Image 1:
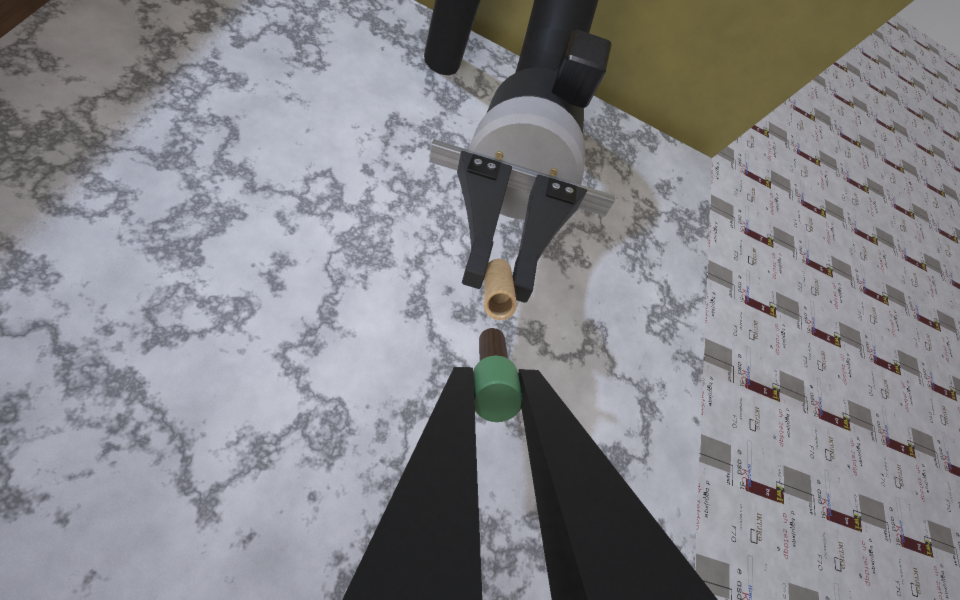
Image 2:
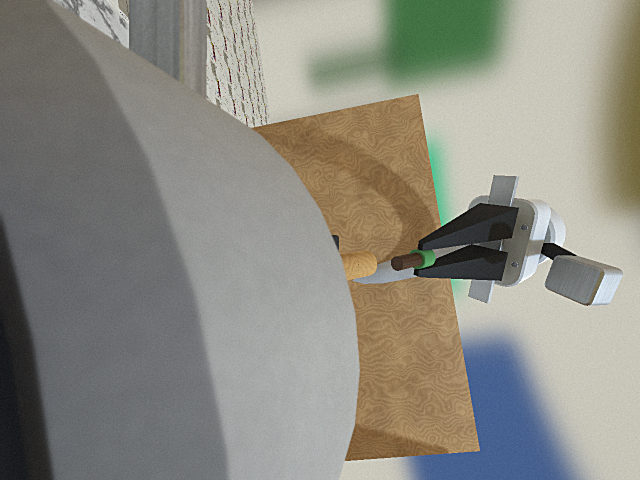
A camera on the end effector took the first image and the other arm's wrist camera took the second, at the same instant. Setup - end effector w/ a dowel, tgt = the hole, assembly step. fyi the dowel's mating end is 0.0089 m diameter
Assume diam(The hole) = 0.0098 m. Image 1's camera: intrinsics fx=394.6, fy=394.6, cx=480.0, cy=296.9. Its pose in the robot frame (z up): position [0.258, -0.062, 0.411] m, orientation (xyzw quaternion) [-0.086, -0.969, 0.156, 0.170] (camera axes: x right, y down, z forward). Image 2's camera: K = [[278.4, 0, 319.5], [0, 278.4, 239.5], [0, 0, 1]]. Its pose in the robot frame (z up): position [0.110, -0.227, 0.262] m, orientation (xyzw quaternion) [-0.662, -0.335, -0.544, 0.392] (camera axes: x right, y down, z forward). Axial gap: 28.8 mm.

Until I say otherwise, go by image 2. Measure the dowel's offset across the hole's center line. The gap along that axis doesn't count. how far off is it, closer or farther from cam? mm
farther, 1.6 mm

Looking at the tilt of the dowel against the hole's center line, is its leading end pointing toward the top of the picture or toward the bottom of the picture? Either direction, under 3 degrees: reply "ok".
ok

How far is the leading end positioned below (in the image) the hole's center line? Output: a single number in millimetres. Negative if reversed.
+3.2

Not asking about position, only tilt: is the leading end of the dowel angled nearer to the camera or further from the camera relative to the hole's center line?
further

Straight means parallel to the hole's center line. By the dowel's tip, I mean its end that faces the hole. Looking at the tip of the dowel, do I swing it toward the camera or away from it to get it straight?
Toward

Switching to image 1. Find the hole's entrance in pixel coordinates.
(500, 305)

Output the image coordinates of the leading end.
(492, 339)

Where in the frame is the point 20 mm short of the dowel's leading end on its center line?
(494, 372)

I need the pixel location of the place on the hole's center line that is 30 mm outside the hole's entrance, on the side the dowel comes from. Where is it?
(502, 342)

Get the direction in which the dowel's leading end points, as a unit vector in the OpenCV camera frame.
[-0.02, -0.38, 0.93]

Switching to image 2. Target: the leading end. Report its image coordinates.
(396, 263)

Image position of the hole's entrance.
(367, 263)

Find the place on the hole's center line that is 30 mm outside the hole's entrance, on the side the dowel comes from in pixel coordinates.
(399, 257)

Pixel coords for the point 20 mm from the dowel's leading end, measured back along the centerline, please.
(415, 259)

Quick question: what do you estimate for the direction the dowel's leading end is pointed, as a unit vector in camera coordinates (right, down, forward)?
[-0.77, 0.08, -0.63]

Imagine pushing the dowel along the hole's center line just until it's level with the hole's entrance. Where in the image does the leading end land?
(366, 269)

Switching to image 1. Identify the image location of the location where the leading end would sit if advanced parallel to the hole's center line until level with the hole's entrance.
(491, 304)
